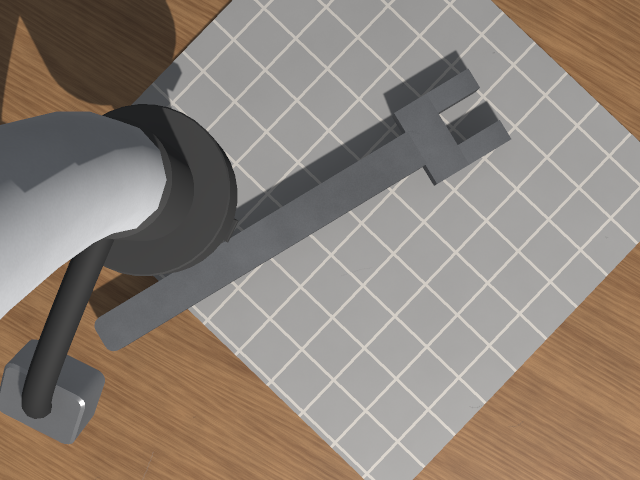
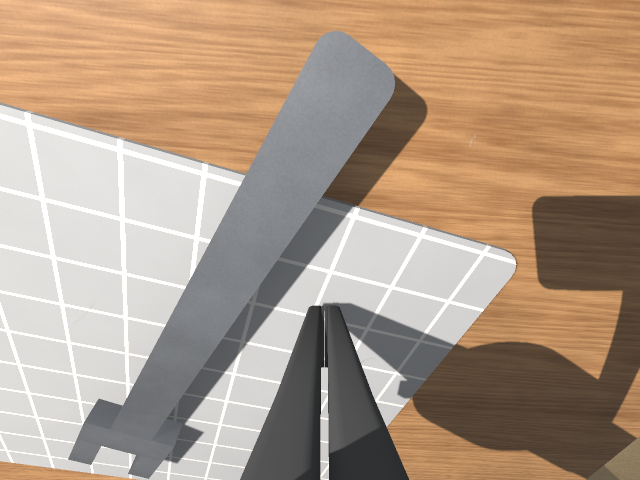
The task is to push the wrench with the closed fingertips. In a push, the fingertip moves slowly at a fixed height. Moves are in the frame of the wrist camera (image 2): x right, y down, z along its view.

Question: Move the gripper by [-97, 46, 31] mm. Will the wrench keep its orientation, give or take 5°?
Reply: Yes.

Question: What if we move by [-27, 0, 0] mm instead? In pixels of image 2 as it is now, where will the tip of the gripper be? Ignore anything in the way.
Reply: [263, 308]

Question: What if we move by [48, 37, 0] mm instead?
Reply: [429, 390]
